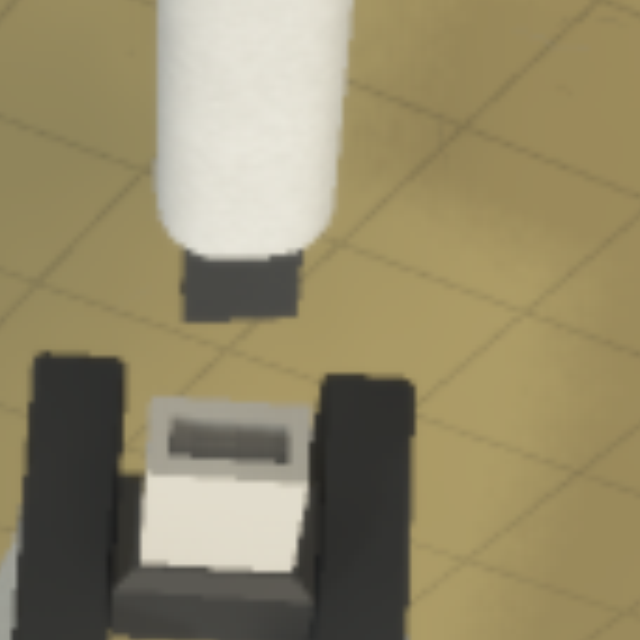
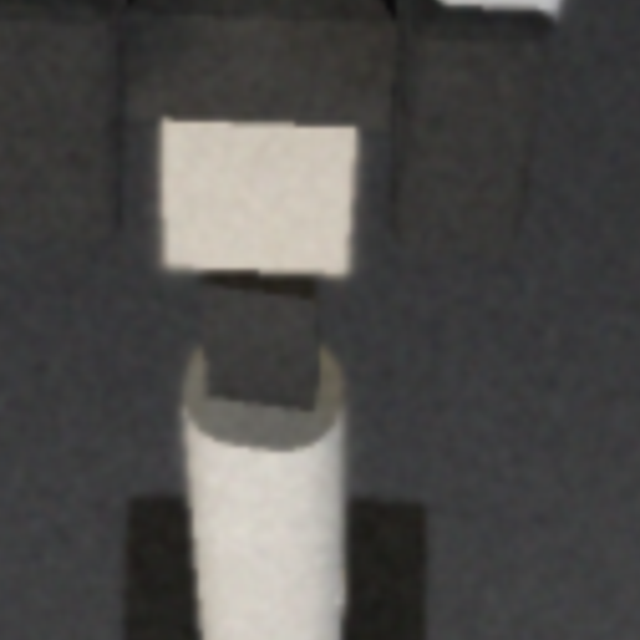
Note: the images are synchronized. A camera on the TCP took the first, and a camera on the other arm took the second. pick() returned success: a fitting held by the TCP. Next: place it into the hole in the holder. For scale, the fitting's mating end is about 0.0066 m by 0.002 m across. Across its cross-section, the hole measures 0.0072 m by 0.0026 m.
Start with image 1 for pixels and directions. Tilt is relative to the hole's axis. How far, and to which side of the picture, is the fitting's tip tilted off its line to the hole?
2.0° to the right
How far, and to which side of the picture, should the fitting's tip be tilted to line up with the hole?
2.0° to the left
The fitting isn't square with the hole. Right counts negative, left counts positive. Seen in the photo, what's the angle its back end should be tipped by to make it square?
-2.0°
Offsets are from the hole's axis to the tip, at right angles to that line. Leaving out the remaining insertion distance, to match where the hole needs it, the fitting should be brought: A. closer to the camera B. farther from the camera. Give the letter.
A
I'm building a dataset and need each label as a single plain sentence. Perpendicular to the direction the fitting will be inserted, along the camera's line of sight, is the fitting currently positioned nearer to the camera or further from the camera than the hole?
It is positioned further from the camera.
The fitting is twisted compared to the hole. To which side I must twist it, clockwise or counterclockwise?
Clockwise
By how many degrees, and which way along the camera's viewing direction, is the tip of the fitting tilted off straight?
2.1° toward the camera
